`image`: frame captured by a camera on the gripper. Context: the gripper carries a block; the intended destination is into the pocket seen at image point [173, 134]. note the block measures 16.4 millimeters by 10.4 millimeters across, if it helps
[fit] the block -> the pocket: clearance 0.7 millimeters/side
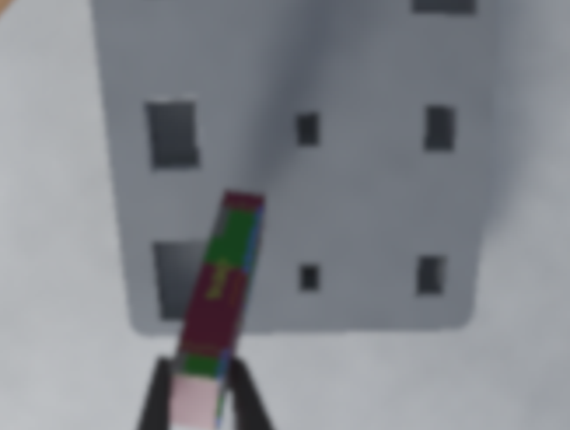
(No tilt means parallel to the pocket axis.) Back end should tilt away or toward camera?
toward

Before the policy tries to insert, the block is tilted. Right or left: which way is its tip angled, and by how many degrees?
Right, 7 degrees

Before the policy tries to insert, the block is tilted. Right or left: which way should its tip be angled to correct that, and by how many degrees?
Left, 7 degrees

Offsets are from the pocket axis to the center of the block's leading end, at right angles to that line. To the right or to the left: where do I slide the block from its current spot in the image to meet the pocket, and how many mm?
To the left, 20 mm

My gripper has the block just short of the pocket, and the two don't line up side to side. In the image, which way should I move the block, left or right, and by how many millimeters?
Left, 20 mm

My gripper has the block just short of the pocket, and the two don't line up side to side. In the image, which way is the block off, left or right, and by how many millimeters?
Right, 20 mm

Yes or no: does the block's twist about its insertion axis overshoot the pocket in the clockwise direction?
Yes

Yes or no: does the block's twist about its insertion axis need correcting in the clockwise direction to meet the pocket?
No

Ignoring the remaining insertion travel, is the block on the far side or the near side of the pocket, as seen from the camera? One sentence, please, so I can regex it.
It is on the far side.

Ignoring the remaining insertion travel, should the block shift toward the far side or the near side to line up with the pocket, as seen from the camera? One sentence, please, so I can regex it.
It should shift toward the near side.
